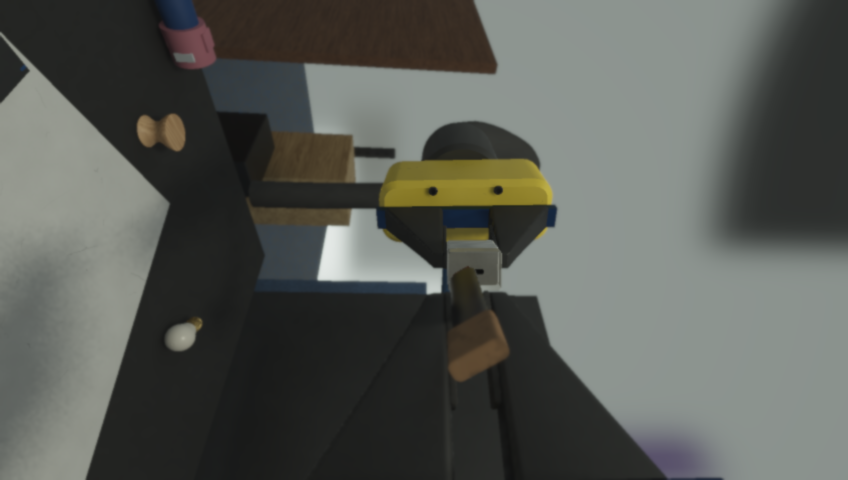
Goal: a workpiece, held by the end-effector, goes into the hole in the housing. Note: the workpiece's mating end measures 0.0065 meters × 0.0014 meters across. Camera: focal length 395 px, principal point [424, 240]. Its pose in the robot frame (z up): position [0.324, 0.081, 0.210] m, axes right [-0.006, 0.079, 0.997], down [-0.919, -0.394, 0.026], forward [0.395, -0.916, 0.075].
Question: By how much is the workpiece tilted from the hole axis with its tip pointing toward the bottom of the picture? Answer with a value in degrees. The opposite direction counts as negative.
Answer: 0
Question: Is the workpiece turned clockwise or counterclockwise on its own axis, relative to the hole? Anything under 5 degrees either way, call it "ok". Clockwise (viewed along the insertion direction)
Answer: Counterclockwise
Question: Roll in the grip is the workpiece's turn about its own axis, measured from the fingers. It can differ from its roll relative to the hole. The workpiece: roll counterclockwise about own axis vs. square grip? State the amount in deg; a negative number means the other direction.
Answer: 31
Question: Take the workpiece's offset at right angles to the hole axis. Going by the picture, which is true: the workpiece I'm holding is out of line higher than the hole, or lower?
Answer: higher
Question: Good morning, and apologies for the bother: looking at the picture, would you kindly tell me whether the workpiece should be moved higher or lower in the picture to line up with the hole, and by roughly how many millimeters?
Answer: Lower, by 5 mm
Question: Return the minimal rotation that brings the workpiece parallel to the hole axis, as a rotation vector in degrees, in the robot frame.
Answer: [0, 0, 0]
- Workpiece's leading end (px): [461, 271]
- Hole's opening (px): [474, 271]
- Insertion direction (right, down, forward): [0.04, -0.18, 0.98]
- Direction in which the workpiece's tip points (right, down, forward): [0.04, -0.18, 0.98]
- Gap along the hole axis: 20 mm
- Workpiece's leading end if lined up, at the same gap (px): [479, 286]
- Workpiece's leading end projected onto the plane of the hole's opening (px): [458, 258]
